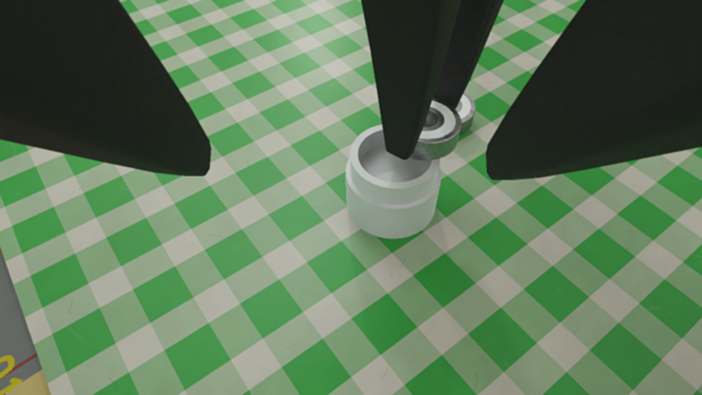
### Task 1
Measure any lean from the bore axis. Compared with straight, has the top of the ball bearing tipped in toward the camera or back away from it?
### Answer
It has tipped 3 degrees back away from the camera.
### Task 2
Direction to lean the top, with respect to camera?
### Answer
Toward the camera.
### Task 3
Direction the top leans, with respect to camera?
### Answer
Away from the camera.
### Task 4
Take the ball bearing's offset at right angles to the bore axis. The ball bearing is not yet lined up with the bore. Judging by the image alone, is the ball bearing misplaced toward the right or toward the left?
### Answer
Toward the right
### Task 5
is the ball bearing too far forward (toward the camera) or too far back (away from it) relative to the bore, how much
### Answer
too far back, 12 mm
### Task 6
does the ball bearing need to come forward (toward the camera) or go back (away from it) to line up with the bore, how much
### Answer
forward, 12 mm
